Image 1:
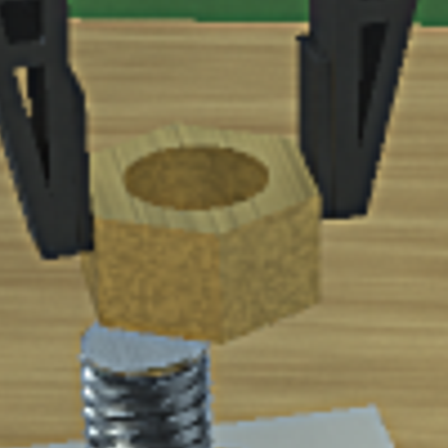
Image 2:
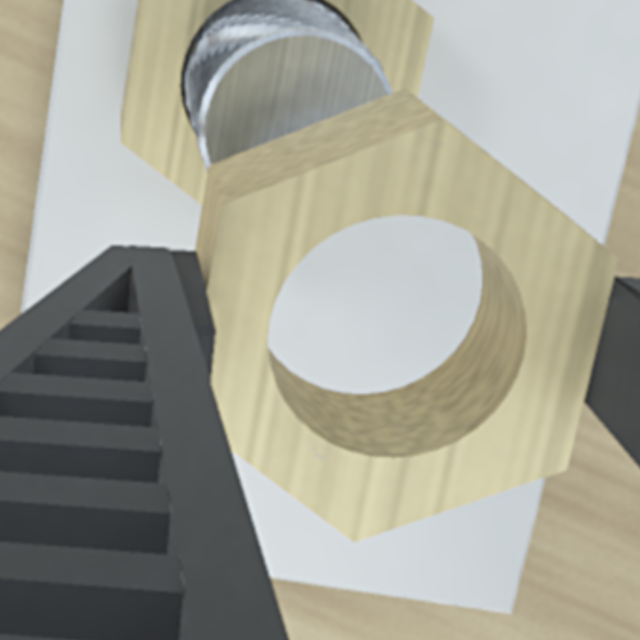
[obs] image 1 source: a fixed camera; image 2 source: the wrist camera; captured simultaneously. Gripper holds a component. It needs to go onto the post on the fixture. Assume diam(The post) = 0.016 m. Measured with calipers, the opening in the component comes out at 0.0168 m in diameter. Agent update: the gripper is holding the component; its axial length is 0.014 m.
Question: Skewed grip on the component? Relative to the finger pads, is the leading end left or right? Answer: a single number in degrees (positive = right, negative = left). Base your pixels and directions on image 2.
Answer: 0
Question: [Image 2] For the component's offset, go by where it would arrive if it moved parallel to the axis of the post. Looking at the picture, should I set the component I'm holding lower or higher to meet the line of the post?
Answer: higher
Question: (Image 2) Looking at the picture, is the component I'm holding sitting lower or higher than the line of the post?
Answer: lower
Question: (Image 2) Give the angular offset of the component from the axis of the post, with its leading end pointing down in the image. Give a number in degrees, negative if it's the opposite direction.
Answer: 1
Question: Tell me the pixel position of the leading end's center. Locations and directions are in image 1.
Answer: [199, 287]
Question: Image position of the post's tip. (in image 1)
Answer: [143, 338]
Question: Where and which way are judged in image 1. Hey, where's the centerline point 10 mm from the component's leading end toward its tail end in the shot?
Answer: [196, 207]
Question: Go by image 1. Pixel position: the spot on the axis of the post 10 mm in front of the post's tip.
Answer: [140, 261]
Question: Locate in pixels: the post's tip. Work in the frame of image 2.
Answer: [297, 128]
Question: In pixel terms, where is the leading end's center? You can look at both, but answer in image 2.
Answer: [365, 285]
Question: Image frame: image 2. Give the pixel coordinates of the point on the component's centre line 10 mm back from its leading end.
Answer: [387, 324]
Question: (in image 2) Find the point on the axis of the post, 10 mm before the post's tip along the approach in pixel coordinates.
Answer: [311, 155]
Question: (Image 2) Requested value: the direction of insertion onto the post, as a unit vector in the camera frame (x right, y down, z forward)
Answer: [0.11, -0.31, 0.94]
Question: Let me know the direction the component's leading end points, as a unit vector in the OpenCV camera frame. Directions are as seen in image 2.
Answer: [0.09, -0.29, 0.95]
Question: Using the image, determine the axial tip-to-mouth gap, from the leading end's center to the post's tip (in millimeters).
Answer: 11
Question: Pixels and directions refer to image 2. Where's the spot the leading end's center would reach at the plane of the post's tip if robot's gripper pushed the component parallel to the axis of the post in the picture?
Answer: [346, 247]
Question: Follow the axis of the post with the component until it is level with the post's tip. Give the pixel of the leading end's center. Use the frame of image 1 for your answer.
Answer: [202, 369]
